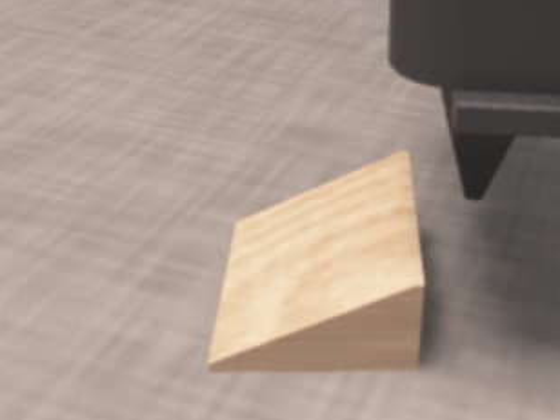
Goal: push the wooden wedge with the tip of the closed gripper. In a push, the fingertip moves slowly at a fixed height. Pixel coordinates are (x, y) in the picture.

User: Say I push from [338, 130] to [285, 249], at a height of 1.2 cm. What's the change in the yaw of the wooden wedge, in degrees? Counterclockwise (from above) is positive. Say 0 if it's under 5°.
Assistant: 27
